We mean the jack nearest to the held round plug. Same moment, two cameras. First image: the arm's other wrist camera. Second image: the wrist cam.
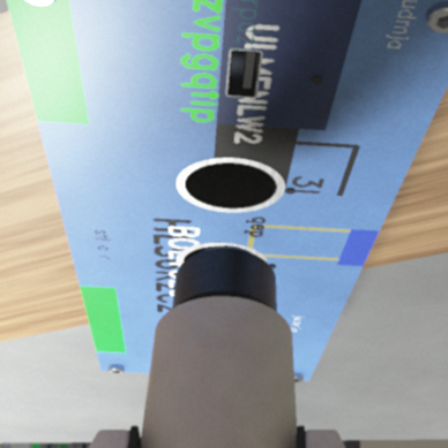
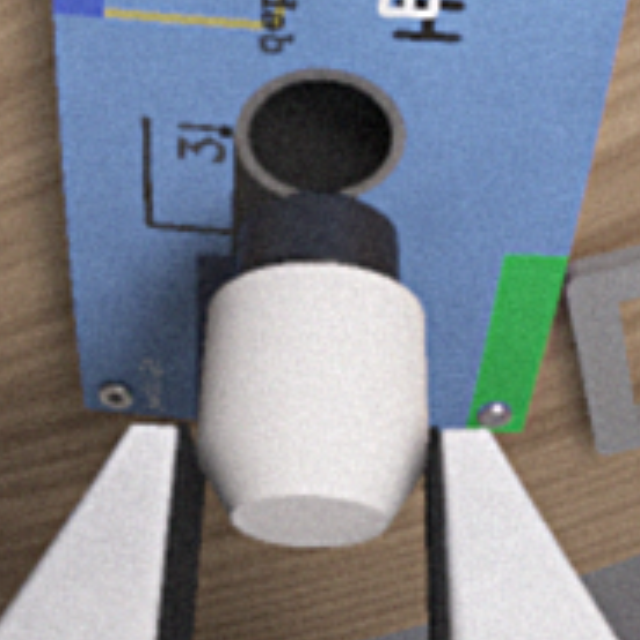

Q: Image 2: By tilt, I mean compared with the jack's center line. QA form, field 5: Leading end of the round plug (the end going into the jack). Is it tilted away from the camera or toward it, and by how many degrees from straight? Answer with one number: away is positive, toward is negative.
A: -13°
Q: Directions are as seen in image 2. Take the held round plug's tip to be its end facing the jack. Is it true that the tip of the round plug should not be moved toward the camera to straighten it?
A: Yes
